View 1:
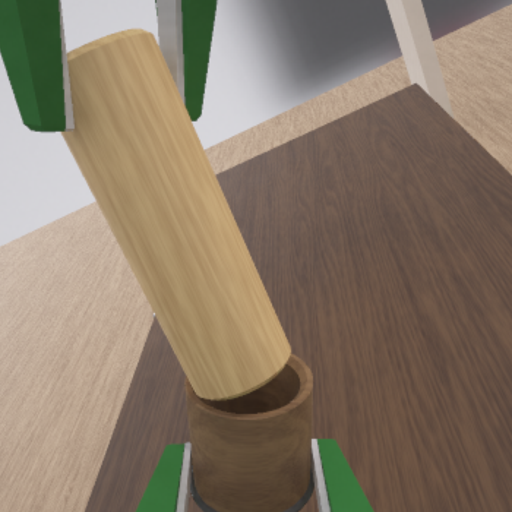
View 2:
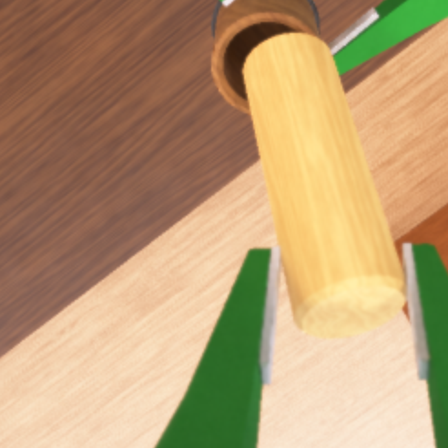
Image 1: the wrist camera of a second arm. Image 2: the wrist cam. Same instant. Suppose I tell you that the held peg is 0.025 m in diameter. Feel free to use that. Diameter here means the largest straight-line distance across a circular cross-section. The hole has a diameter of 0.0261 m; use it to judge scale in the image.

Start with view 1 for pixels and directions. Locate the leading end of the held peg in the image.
(244, 373)

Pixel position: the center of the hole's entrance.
(248, 377)

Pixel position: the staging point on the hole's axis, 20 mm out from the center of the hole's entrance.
(246, 307)

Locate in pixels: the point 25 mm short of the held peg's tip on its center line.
(200, 280)

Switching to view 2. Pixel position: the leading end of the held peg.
(287, 63)

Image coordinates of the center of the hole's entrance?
(268, 67)

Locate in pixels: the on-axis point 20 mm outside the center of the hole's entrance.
(270, 96)

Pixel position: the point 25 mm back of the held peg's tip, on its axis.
(305, 131)

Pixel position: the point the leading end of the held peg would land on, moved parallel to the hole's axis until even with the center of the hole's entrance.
(286, 55)

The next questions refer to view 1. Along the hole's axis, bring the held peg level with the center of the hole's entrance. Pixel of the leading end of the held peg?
(245, 391)

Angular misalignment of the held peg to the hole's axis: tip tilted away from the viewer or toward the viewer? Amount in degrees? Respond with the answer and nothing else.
9.2 degrees toward

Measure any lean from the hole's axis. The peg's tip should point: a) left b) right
a

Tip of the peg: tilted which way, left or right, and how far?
21.4° to the right

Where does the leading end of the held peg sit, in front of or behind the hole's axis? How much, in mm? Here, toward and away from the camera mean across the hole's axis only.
5.9 mm in front

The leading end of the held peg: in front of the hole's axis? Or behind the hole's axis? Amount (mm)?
5.9 mm in front

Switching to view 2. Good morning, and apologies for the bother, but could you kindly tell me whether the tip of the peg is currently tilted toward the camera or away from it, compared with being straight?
Toward

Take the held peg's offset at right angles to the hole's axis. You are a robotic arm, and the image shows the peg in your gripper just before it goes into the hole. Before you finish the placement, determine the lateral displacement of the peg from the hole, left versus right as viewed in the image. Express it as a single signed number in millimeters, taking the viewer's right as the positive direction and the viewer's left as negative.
+5.3 mm

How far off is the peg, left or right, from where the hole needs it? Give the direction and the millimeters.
5.3 mm right
